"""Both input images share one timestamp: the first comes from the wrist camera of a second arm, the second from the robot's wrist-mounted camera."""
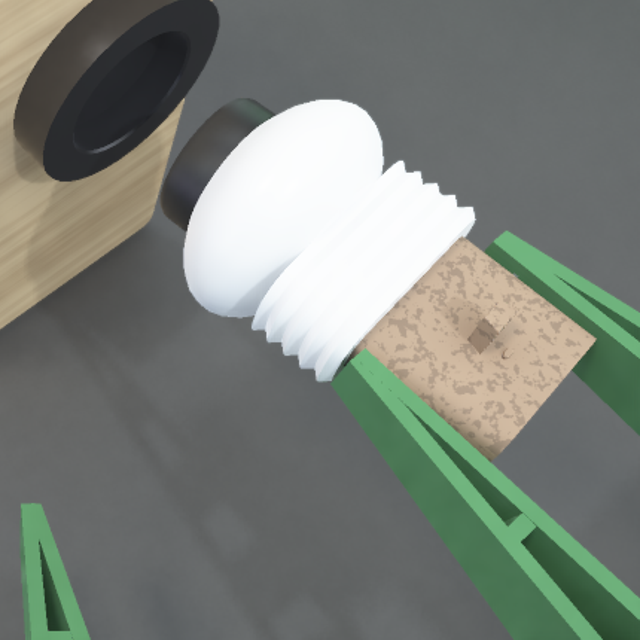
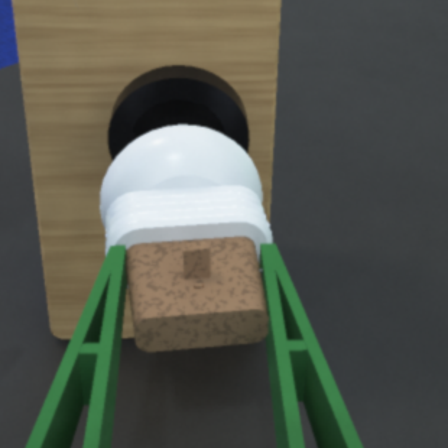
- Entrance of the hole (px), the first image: (132, 95)
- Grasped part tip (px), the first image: (205, 156)
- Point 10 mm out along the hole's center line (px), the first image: (175, 136)
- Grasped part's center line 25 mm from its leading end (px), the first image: (343, 256)
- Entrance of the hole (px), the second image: (178, 141)
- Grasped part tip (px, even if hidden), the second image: (176, 169)
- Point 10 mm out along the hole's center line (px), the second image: (178, 162)
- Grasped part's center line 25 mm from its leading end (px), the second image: (186, 228)
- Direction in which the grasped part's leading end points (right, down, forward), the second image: [-0.13, -0.36, 0.92]
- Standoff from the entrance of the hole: 16.3 mm
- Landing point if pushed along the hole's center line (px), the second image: (177, 134)
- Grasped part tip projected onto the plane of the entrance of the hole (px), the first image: (133, 87)
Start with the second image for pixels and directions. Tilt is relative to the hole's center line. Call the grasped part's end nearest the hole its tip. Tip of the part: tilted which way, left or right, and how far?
5° to the left
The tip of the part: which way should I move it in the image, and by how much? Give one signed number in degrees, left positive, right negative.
-5°
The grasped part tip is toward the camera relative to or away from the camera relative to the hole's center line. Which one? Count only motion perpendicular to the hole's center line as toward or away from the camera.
Toward
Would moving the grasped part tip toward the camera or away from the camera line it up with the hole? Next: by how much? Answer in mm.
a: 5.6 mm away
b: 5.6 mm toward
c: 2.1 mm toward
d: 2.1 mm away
d
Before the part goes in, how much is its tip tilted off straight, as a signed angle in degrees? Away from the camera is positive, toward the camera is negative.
+5°
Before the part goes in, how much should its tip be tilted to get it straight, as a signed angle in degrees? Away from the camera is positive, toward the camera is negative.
-5°
